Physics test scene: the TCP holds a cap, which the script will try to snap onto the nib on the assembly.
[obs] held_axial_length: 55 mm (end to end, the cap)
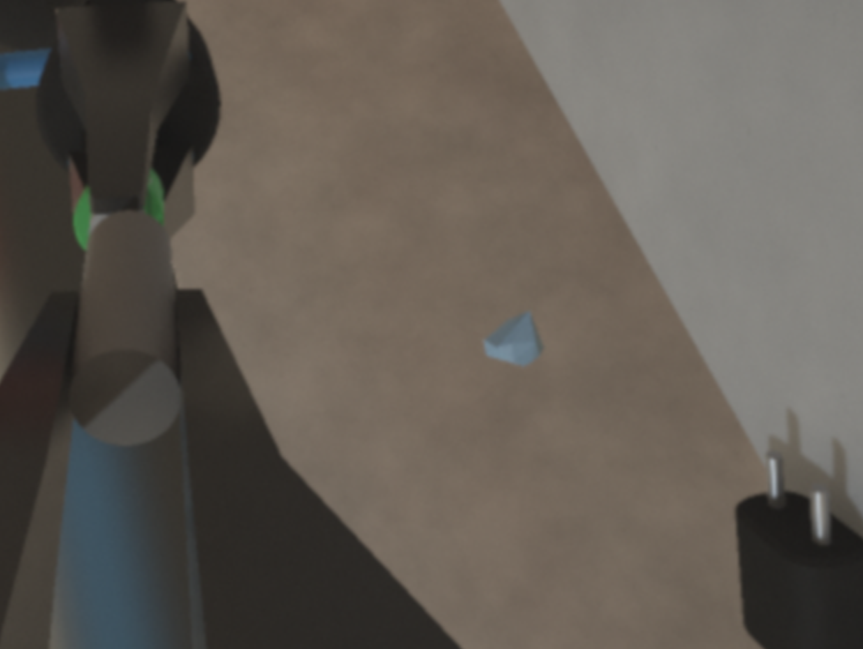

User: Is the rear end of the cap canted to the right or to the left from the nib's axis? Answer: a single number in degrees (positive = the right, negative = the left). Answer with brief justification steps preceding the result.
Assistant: Leading end at (129, 249)
50 mm back along its center line: (125, 382)
If it were straight, that would be at (120, 311)
The difference has a component of 4.1 px to the right
At about 6.5 px/mm, that's 4.1 / 6.5 = 0.6 mm
Its rear end leans asin(0.6 / 50) = 1° that way, so its leading end points to the left
=> 1
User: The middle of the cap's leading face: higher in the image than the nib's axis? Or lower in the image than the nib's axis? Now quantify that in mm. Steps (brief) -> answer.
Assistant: Leading end at (129, 249), nib at (114, 242)
Gap along the axis ≈ 9.8 mm
Pushed straight on, it lands at (130, 240)
Its miss has a component of 2.0 px toward the top of the picture
Scale that way ≈ 4.69 px/mm
Offset = 2.0 / 4.69 = 0.4 mm
=> 0.4 mm higher
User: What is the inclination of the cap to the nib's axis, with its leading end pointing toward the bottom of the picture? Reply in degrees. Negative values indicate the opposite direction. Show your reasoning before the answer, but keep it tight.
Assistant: Leading end at (129, 249)
50 mm back along its center line: (125, 382)
If it were straight, that would be at (120, 311)
The difference has a component of 73.7 px toward the bottom of the picture
At about 6.3 px/mm, that's 73.7 / 6.3 = 11.7 mm
Its rear end leans asin(11.7 / 50) = 14° that way, so its leading end points toward the top of the picture
=> -14
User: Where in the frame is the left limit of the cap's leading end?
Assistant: (86, 249)
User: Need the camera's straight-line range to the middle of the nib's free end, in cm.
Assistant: 21.5 cm
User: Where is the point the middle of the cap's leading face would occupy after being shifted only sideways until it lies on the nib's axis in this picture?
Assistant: (112, 251)
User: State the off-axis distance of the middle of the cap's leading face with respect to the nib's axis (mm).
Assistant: 3.4
